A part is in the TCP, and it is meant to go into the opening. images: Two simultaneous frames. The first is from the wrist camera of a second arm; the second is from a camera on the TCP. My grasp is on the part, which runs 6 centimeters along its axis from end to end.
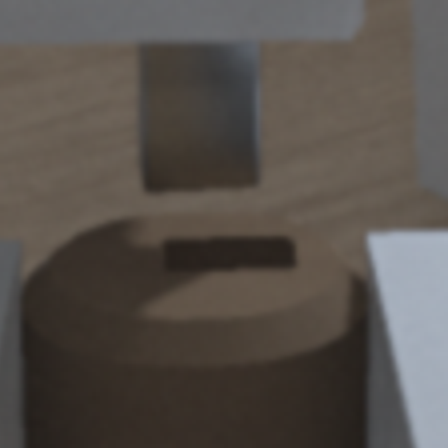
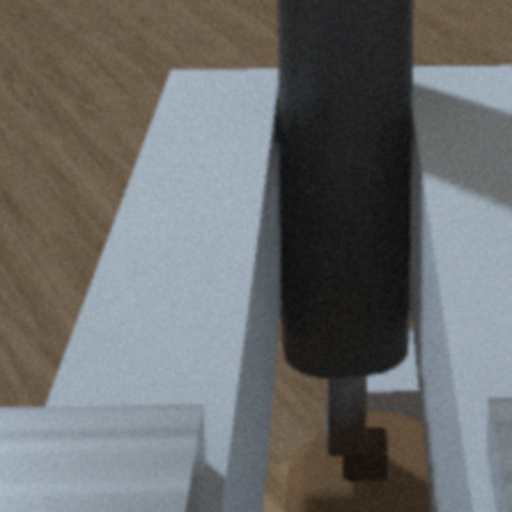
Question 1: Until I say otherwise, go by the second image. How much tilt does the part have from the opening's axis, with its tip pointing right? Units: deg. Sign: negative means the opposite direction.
-1

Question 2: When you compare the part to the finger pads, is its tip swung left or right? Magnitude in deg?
1° left

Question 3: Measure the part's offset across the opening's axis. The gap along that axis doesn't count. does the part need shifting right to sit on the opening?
yes

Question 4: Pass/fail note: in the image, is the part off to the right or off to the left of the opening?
Off to the left

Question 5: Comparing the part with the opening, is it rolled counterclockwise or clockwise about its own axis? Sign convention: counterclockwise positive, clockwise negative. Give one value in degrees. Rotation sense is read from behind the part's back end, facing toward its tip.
5

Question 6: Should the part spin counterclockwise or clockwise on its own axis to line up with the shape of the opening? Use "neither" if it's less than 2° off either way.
clockwise

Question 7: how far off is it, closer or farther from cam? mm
closer, 1 mm

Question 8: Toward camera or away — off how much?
1 mm toward the camera.

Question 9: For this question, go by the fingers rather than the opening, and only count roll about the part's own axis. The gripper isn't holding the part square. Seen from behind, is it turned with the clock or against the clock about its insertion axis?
It's turned against the clock.

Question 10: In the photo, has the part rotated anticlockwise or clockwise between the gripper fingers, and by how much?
It has rotated 5° anticlockwise between the fingers.

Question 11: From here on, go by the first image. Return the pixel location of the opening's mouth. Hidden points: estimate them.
(228, 253)

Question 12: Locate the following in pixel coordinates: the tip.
(199, 179)

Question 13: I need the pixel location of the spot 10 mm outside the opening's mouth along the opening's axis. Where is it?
(227, 58)

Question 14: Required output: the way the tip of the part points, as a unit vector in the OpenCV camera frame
[0.00, 0.98, 0.21]

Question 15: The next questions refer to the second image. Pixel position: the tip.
(344, 432)

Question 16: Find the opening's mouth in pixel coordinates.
(365, 453)

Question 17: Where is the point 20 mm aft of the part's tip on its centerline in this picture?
(344, 219)

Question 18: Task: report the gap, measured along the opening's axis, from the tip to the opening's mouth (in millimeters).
3

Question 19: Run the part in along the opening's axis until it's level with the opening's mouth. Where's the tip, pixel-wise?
(344, 465)

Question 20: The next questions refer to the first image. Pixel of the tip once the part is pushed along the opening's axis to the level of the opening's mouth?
(199, 239)
